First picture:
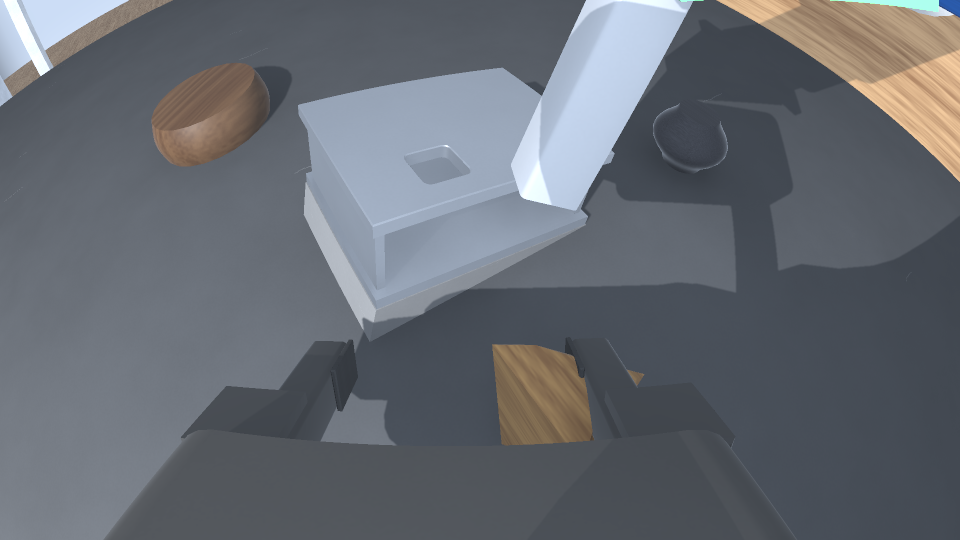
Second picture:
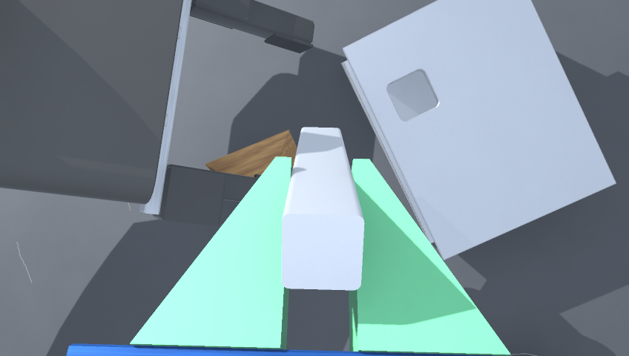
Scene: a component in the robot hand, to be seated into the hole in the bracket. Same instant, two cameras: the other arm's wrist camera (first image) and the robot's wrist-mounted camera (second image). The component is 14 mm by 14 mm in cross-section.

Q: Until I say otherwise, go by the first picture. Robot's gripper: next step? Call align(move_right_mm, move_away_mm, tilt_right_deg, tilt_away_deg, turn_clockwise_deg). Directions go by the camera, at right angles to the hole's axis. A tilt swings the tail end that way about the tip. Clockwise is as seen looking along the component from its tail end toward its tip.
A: align(-28.1, 28.6, -10, -7, -28)
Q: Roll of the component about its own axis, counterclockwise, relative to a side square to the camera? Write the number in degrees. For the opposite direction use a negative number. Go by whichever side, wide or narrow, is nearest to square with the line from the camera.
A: 28
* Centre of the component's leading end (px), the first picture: [543, 186]
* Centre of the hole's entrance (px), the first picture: [437, 163]
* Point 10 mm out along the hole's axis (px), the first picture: [440, 136]
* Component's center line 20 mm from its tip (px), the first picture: [581, 111]
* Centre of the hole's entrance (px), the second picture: [412, 95]
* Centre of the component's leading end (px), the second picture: [320, 147]
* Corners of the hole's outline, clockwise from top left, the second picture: [385, 85], [423, 67], [440, 104], [402, 122]
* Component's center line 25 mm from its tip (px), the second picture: [320, 163]
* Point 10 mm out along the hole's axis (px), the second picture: [416, 92]
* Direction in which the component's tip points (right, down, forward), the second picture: [0.02, -0.26, 0.97]
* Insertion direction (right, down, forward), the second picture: [0.08, -0.07, 0.99]
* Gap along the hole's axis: 20.6 mm
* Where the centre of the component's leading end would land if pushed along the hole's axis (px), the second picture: [323, 146]
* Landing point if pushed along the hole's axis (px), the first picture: [523, 247]
